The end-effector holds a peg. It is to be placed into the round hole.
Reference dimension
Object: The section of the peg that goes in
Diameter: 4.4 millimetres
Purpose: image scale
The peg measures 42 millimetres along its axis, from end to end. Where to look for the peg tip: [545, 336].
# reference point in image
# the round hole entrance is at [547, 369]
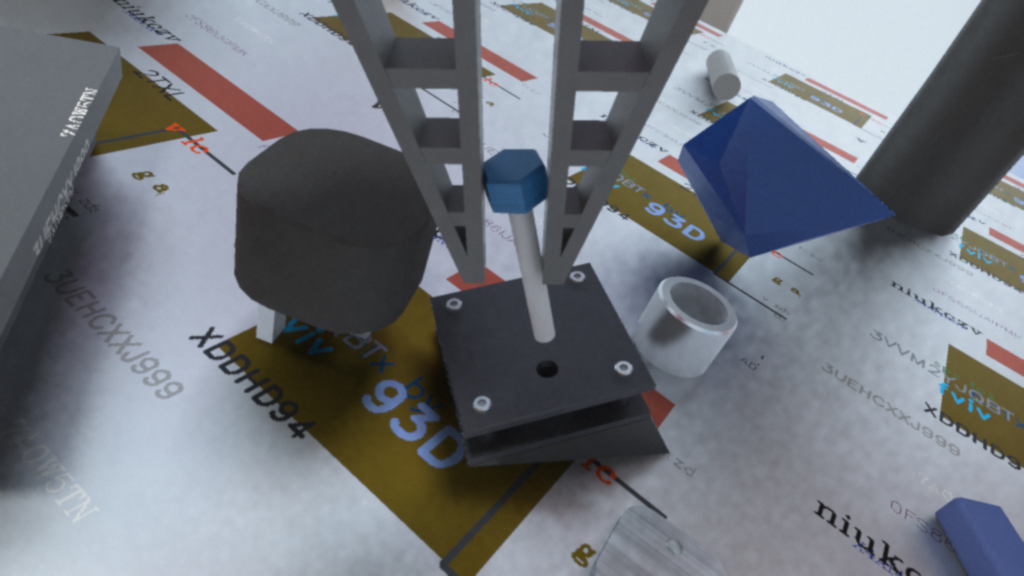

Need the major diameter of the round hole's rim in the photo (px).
22
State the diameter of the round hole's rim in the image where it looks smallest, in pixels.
18
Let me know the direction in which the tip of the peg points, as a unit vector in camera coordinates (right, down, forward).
[0.17, 0.72, 0.68]
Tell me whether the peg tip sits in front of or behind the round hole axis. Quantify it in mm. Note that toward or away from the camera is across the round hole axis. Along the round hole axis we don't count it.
2.5 mm in front
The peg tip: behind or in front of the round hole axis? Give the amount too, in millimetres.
2.5 mm in front
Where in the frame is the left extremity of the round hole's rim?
[536, 369]
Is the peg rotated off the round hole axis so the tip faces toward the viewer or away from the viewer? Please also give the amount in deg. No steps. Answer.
1° toward
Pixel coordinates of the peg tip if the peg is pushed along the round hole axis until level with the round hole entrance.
[545, 377]
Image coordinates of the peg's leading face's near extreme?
[545, 342]
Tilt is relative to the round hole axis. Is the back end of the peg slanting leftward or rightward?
It slants leftward.
